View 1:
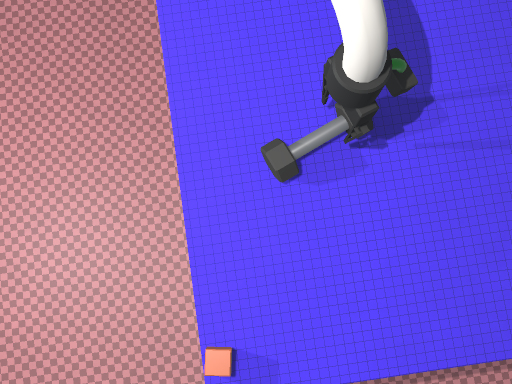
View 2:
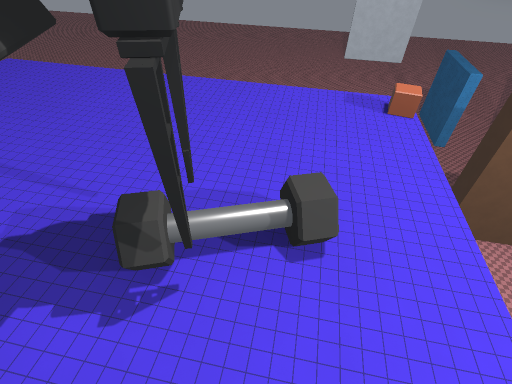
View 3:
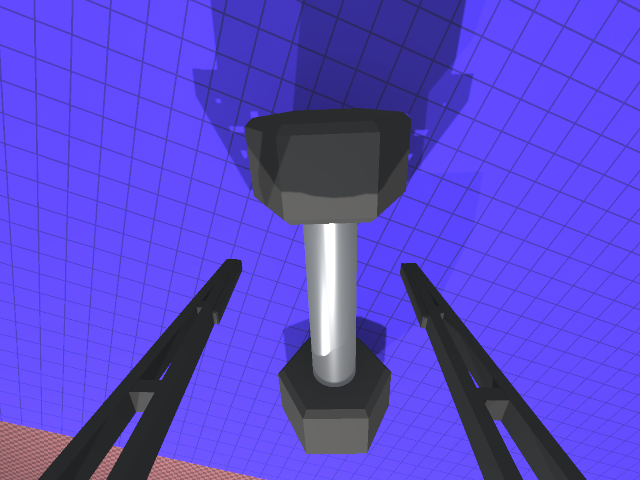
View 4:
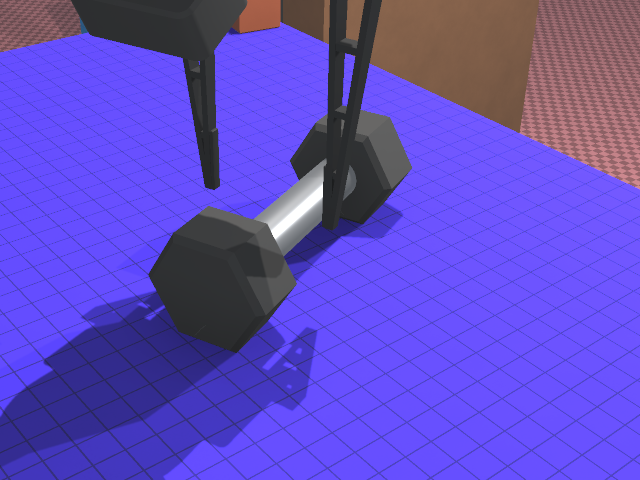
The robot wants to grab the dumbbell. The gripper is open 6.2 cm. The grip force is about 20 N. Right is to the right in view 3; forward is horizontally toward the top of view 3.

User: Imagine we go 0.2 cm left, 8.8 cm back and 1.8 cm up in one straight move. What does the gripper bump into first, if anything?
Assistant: Nothing
